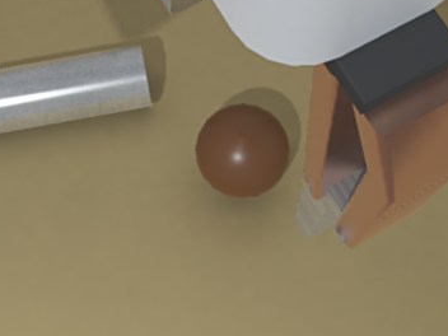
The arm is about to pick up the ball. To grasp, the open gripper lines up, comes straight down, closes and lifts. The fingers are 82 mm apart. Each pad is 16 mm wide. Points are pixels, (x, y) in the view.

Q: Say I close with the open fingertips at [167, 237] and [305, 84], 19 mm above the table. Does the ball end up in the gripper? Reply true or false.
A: true
